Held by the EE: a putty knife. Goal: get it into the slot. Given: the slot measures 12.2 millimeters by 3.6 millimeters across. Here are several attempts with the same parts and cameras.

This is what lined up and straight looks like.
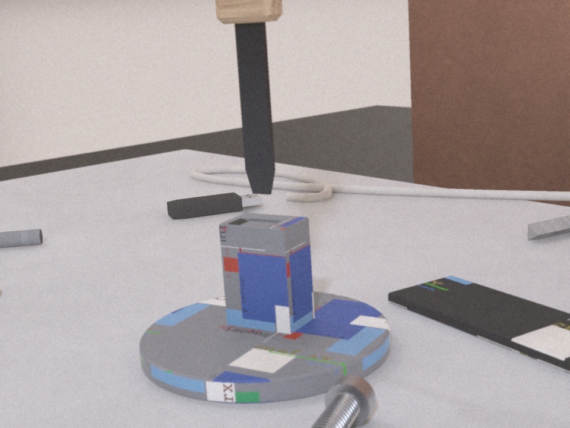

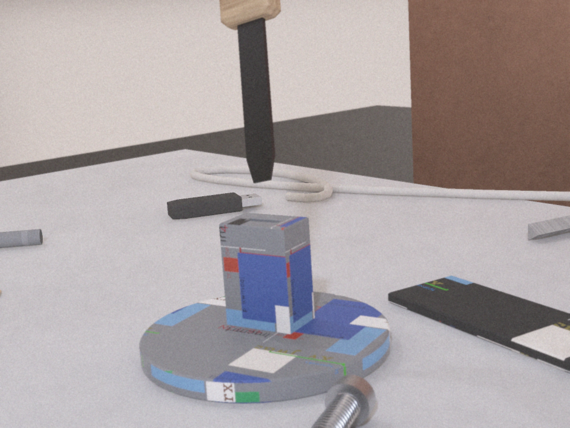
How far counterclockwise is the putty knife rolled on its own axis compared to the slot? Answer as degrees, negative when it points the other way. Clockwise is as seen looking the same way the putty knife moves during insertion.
-2

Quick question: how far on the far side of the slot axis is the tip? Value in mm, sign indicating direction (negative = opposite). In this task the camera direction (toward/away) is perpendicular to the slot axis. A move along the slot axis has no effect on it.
1.6

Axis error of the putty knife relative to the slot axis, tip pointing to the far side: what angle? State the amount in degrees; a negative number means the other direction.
-22
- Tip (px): (262, 181)
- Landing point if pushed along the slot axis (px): (265, 218)

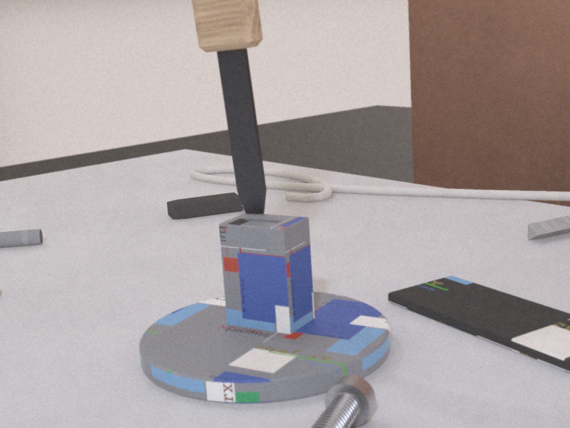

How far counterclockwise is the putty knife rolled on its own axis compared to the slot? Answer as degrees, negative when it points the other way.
2

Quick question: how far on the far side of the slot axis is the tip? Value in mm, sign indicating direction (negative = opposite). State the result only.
6.4

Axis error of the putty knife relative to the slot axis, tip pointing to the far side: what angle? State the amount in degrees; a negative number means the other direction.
1
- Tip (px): (255, 213)
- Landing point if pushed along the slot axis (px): (255, 216)

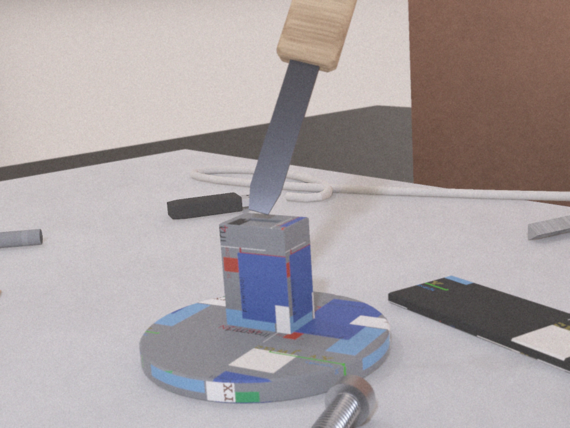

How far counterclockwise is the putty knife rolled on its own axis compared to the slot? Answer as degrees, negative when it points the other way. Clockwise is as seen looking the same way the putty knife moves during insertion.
23

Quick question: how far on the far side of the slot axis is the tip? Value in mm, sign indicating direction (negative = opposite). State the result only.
-1.6

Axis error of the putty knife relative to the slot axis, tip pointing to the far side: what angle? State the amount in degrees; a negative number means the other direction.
-28
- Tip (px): (258, 212)
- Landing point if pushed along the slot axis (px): (259, 221)

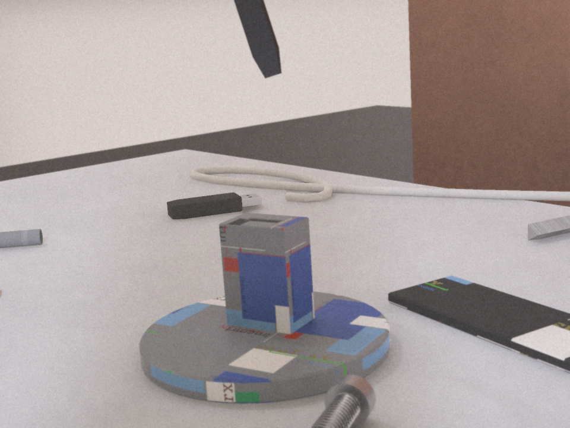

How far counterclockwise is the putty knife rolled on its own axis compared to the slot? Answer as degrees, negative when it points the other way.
-6

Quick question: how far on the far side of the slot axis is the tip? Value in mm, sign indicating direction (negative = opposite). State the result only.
12.1

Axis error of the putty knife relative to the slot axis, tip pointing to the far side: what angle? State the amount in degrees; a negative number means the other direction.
-4
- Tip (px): (273, 75)
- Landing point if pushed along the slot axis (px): (282, 210)

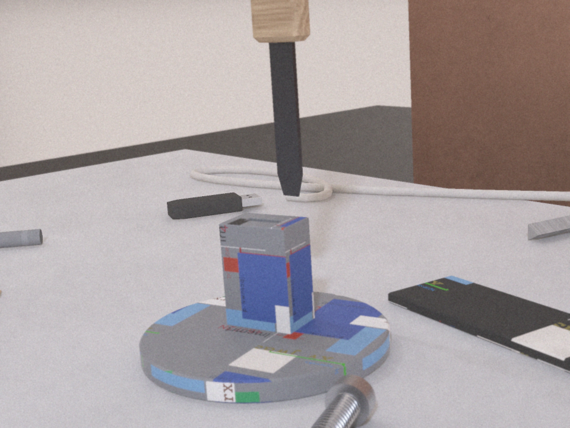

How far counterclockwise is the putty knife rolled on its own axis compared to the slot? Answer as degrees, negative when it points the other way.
-9

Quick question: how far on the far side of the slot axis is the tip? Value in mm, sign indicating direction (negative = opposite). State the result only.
29.8

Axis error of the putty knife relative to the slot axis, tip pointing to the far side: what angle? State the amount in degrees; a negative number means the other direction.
0
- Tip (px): (291, 195)
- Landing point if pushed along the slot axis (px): (291, 199)

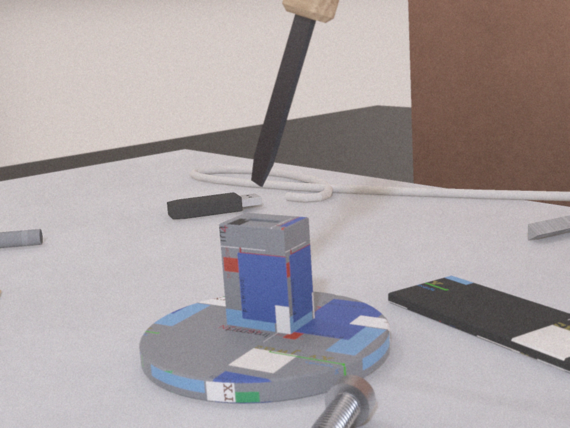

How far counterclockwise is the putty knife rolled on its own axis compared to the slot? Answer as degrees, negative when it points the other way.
-30

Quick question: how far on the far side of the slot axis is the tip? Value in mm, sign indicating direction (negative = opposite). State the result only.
-1.8
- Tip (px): (256, 183)
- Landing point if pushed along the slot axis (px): (259, 221)

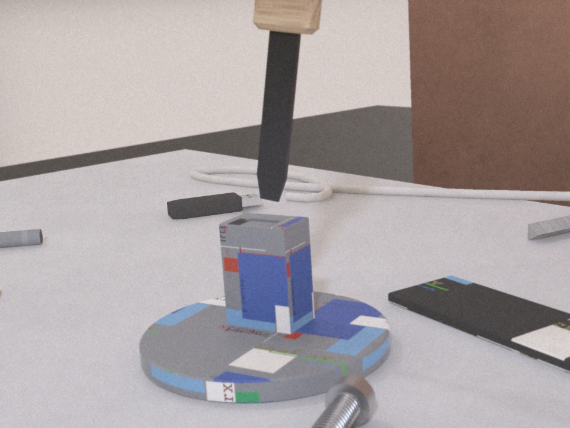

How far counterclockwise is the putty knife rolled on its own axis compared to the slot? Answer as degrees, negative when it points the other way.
3

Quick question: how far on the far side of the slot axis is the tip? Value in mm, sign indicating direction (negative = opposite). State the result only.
3.4
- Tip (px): (269, 200)
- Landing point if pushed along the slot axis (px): (270, 217)
